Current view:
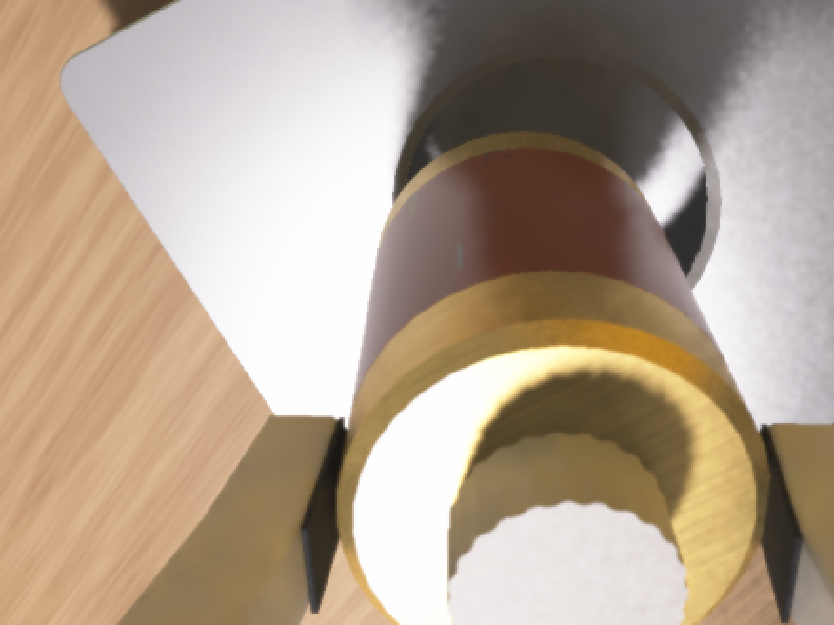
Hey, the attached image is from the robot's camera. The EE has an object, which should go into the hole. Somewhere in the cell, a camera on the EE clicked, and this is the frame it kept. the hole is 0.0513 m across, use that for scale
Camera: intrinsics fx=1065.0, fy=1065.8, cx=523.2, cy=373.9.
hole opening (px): (555, 214)
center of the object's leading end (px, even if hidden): (520, 269)
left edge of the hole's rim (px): (404, 207)
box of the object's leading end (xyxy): [389, 142, 649, 383]
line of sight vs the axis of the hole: 19.5°
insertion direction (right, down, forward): [0.03, -0.47, 0.88]
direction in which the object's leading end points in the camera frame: [-0.06, -0.48, 0.88]

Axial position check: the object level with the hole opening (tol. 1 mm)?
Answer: no
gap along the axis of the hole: 10.8 mm
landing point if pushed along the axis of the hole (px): (522, 245)
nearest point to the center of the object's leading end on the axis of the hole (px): (555, 237)

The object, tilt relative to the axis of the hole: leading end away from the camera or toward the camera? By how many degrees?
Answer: toward, 0.3°

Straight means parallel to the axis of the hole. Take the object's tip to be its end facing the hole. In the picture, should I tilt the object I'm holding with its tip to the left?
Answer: No

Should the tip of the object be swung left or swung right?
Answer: It should be swung right.

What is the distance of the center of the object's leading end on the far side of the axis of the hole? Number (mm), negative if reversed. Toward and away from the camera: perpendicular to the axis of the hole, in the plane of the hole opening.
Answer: 5.9

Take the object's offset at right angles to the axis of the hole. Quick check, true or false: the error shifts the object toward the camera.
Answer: False
